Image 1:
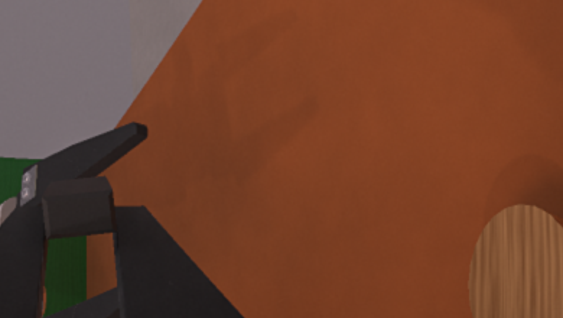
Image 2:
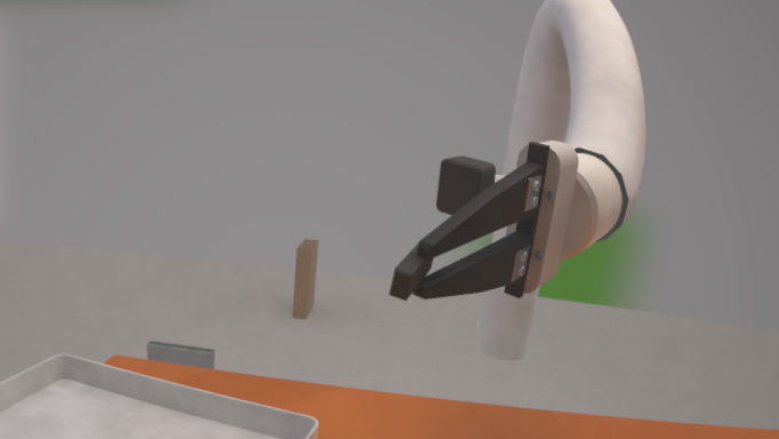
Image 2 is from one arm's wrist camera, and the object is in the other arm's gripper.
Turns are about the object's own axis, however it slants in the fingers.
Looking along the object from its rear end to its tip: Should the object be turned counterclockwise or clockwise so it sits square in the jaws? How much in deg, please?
6.2° clockwise

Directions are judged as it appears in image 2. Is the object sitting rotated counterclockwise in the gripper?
no
